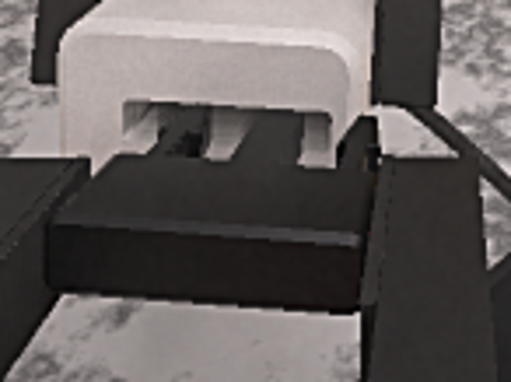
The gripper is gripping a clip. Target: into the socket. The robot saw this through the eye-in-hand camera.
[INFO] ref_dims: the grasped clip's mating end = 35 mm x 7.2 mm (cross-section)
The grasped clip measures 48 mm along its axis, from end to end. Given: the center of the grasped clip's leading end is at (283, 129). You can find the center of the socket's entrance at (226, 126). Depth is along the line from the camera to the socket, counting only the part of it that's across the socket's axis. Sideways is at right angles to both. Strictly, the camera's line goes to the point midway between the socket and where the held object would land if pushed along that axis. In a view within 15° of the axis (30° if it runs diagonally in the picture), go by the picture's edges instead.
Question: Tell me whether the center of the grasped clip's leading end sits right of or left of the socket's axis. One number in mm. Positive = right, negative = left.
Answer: 8.9
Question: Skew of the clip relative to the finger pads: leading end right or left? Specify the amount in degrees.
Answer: Right, 1.5°
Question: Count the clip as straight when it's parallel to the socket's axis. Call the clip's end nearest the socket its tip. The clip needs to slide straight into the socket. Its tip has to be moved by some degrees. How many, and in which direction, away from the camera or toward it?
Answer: 4.0 degrees, toward the camera.
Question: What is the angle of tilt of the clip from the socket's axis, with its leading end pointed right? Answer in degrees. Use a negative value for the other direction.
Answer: 3.5
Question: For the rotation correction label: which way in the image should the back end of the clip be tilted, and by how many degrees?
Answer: Right, 3.5°
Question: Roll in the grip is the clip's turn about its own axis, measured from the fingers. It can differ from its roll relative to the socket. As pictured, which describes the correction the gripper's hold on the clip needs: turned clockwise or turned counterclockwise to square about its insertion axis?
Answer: It needs to be turned counterclockwise.
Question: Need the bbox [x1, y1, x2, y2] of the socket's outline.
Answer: [122, 99, 332, 154]
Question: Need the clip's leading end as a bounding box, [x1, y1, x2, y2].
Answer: [190, 102, 377, 157]
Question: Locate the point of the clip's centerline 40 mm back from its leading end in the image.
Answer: (221, 236)
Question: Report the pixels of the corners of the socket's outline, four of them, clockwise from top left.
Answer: (122, 99), (332, 111), (330, 154), (122, 141)
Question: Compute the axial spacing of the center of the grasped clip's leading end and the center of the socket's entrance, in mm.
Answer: 0.9 mm
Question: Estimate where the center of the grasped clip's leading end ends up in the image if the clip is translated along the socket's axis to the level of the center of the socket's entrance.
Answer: (284, 127)
